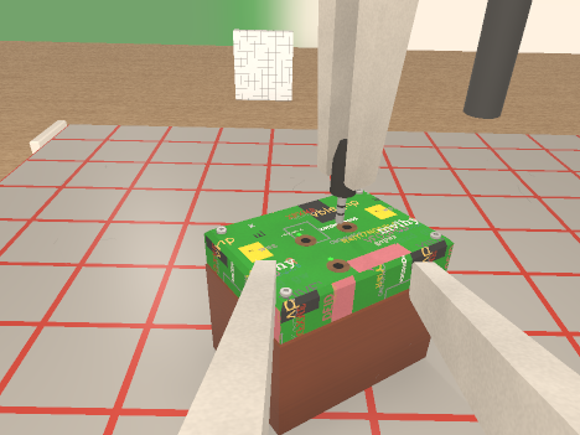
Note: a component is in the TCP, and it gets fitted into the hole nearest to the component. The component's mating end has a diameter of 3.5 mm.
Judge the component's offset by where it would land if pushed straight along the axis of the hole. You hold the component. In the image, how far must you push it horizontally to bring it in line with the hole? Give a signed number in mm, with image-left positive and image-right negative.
-3.4 mm
